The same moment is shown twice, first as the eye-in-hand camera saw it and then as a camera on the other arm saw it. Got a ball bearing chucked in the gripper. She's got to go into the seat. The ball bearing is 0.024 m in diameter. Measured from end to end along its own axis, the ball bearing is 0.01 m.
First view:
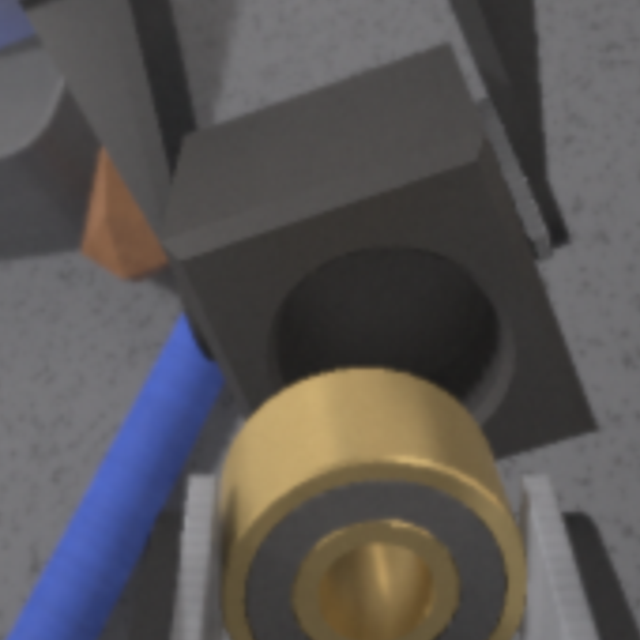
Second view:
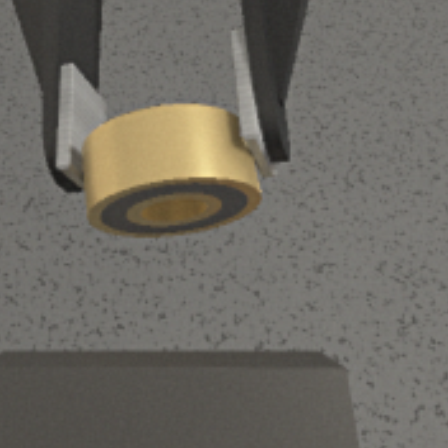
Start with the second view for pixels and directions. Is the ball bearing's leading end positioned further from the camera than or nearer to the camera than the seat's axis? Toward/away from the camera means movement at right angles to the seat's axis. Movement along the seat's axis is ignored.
Nearer

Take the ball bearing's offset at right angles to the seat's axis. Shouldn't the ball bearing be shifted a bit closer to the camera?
No

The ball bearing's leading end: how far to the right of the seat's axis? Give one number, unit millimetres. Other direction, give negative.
+3.7

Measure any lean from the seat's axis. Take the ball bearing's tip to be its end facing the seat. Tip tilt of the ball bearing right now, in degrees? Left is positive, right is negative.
-5.1°

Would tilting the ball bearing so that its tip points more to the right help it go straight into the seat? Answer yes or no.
no
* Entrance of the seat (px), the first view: [390, 356]
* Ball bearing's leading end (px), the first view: [357, 491]
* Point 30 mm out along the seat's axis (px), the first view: [424, 611]
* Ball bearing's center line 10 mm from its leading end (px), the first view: [375, 589]
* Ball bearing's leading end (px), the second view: [173, 210]
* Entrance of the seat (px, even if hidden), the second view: [152, 375]
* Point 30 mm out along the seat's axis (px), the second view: [145, 159]
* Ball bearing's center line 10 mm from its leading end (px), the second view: [164, 144]
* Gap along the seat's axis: 20.6 mm
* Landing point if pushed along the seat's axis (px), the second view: [182, 371]
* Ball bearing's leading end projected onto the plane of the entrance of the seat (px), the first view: [346, 337]

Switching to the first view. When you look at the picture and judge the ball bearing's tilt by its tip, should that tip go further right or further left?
The tip should go further right.

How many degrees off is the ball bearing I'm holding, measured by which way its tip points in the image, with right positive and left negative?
-4.7°
